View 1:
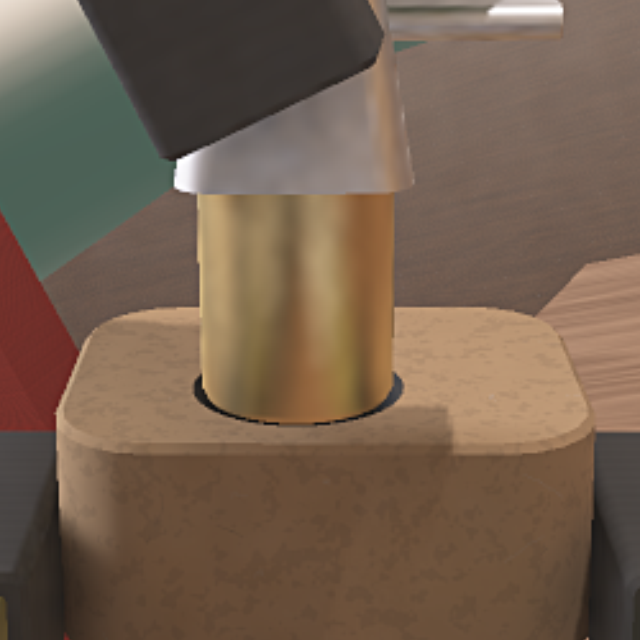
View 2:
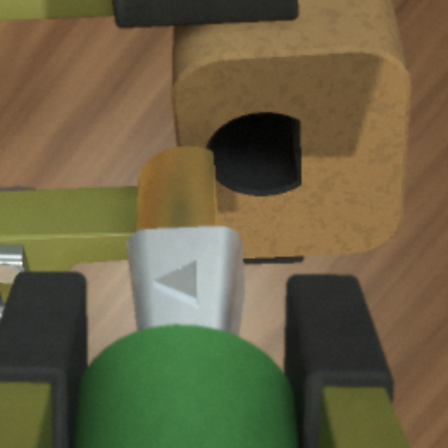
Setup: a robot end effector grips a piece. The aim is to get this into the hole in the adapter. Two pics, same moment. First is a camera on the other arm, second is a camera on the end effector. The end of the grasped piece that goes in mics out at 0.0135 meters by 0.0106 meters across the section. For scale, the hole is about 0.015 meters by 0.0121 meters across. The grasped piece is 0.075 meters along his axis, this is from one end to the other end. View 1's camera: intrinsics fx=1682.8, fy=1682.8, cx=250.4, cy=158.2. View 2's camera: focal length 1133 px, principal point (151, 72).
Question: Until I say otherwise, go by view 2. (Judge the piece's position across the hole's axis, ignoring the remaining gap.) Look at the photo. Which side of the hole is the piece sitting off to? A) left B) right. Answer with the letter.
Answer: A
